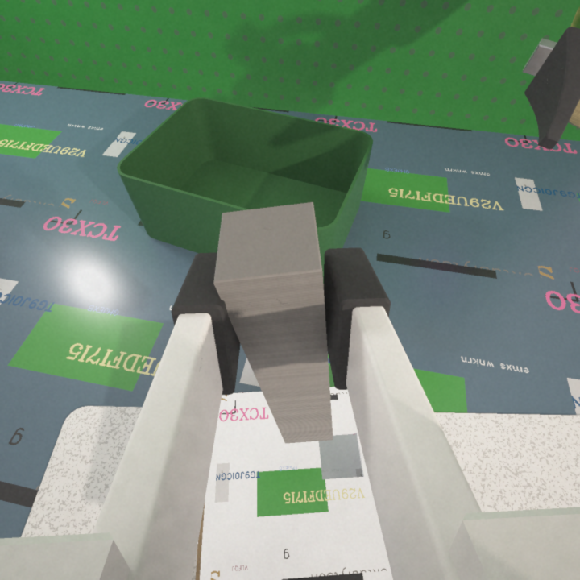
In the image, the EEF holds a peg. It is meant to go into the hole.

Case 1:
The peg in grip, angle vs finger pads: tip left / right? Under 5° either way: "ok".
Right
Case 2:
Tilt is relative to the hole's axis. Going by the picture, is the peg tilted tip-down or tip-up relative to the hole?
tip-down
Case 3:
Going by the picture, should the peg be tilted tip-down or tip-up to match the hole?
tip-up
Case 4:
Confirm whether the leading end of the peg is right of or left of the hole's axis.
Left
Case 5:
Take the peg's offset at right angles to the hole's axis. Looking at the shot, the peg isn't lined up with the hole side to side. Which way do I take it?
Right
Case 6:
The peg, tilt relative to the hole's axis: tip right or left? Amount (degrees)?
6.5° right
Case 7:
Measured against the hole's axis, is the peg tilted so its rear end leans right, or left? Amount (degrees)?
6.5° left
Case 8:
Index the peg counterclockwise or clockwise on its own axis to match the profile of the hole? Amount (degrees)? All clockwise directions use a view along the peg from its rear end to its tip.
0.9° counterclockwise
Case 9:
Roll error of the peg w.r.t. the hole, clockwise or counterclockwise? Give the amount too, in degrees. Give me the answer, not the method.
0.9° clockwise
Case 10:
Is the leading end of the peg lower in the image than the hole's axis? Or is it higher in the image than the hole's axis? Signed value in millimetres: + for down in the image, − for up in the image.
-8.5
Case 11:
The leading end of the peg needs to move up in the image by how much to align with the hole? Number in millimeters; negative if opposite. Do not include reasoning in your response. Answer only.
-8.5
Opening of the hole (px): (340, 455)
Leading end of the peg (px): (307, 417)
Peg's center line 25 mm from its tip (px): (302, 394)
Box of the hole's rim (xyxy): [318, 432, 364, 479]
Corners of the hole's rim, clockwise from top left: (318, 435), (357, 432), (364, 476), (322, 479)
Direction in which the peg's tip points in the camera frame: [0.11, 0.62, 0.78]
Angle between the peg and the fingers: 70.0°
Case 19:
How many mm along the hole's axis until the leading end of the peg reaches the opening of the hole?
Hard to tell from nearly end-on: roughly 18 to 38 mm. A look from the side would settle it.
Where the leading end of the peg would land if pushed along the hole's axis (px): (304, 436)
